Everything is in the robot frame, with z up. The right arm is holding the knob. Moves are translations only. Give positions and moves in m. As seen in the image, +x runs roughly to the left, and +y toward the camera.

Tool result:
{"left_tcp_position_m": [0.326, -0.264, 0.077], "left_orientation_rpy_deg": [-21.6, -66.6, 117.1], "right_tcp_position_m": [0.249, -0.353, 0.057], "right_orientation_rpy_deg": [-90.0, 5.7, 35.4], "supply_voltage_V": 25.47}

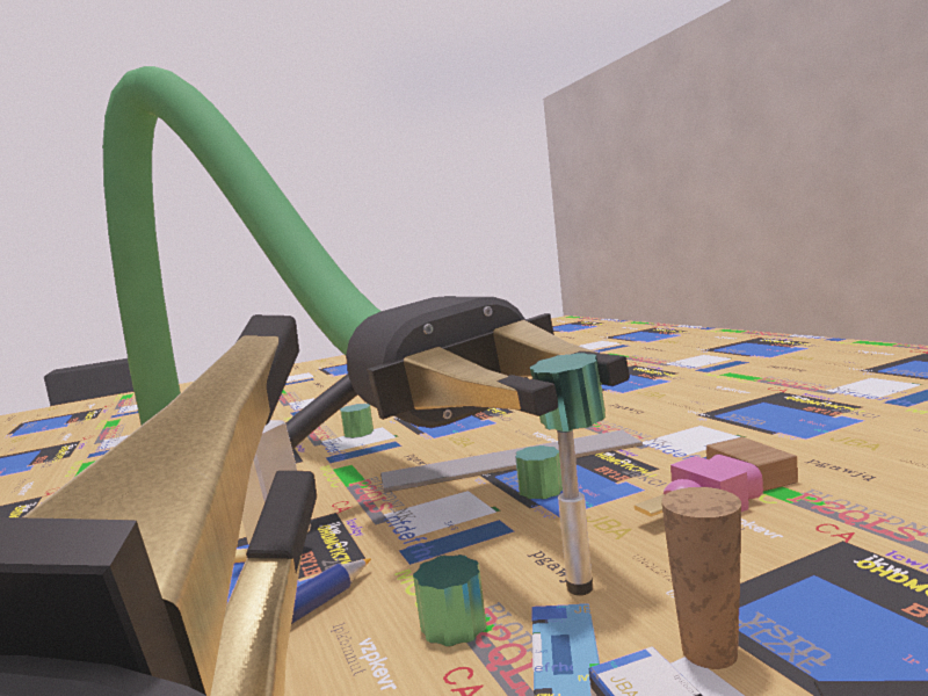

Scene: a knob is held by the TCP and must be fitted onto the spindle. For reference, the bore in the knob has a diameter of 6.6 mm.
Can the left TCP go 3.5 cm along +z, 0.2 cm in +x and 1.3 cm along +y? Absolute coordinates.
[0.328, -0.251, 0.112]

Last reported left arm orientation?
[-21.6, -66.6, 117.1]
